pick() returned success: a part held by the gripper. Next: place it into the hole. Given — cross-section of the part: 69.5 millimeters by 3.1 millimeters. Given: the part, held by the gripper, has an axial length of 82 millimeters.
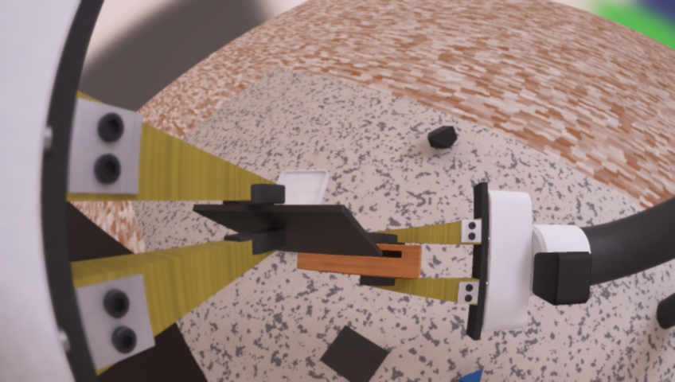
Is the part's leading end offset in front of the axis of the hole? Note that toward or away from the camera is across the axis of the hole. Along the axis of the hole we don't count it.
No
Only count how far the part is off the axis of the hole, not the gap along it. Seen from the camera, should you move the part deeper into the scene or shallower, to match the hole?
Shallower
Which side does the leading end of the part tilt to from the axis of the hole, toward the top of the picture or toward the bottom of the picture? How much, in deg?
Down, 11.3 deg
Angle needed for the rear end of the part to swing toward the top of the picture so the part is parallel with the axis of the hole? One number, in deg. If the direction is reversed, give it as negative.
-11.3
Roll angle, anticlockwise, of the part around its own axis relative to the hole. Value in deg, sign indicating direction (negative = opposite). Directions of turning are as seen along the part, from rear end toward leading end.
1.3
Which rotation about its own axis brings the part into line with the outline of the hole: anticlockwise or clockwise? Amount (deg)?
Clockwise, 1.3 deg
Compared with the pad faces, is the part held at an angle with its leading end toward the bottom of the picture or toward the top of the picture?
Down
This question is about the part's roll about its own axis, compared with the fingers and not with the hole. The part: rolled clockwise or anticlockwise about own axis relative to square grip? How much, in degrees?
0.0 deg
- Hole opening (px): (351, 251)
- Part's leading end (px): (327, 252)
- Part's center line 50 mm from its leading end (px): (291, 231)
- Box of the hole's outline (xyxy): [305, 245, 401, 258]
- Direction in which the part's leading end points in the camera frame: [0.29, 0.38, 0.88]
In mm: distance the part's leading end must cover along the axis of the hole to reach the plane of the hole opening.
Can't tell exactly from this far: about 25 to 46 mm. A closer look would settle it.
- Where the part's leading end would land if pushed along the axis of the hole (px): (341, 251)
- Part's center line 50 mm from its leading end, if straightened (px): (289, 251)
